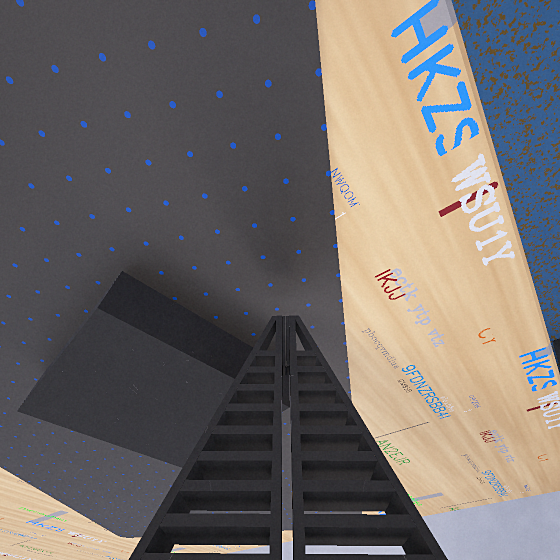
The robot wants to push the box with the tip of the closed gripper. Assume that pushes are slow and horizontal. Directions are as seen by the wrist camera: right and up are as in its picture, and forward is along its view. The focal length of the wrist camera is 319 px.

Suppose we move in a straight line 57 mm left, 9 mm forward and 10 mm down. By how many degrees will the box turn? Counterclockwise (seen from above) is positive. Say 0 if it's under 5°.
19

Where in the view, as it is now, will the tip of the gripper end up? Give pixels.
(156, 341)

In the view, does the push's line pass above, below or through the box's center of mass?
Above it

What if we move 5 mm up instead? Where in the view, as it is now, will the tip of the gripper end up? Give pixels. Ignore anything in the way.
(285, 308)

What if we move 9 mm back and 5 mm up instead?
(286, 310)

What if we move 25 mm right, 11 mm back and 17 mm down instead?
(351, 370)

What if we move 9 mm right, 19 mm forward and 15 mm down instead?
(304, 347)

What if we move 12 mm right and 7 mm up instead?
(315, 304)

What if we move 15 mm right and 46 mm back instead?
(345, 342)
